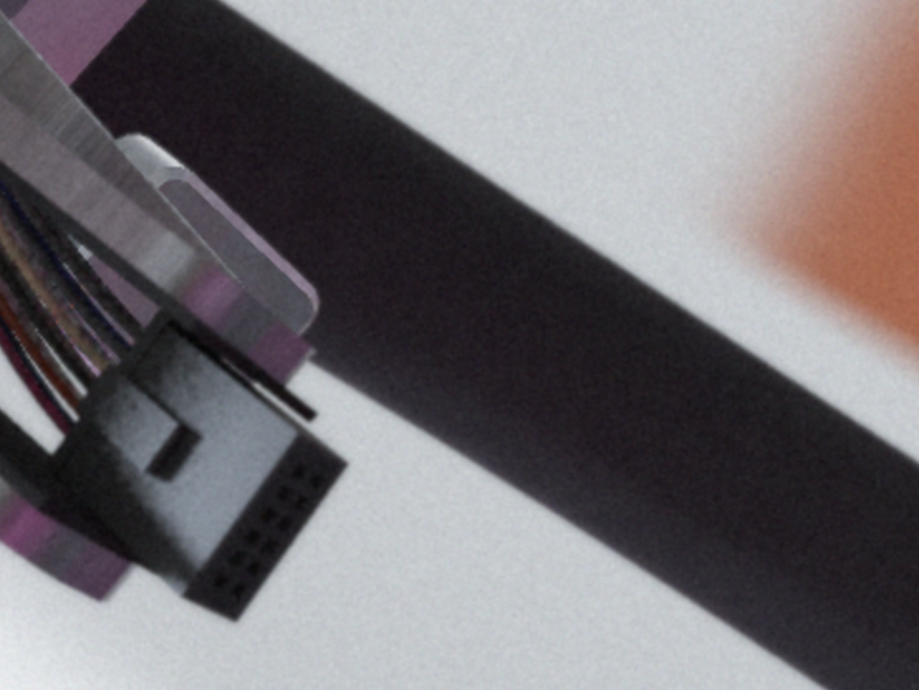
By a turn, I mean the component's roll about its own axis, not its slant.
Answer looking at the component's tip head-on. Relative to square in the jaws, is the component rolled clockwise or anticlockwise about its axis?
Anticlockwise
